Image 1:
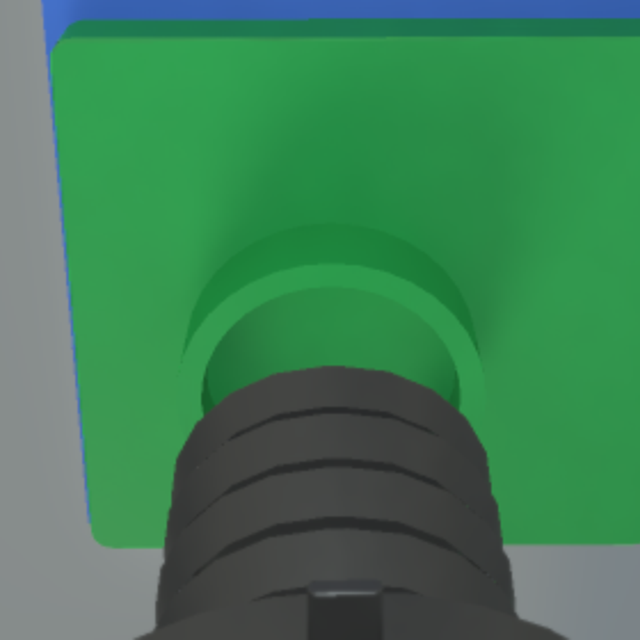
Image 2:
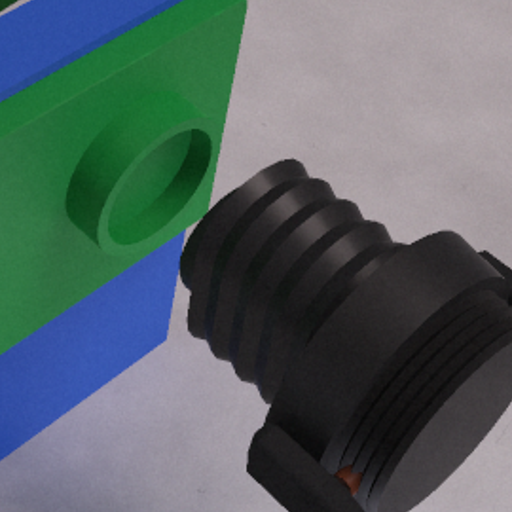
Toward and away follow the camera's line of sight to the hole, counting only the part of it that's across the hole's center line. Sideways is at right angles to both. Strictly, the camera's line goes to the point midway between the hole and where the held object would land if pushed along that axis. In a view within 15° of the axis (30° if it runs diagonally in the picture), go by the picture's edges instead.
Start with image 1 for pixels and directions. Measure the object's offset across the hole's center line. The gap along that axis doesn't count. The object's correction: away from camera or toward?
Toward the camera.
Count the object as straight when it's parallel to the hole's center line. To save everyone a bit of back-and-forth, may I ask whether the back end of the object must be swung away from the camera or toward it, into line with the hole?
Toward
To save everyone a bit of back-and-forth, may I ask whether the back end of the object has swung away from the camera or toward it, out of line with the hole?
Away
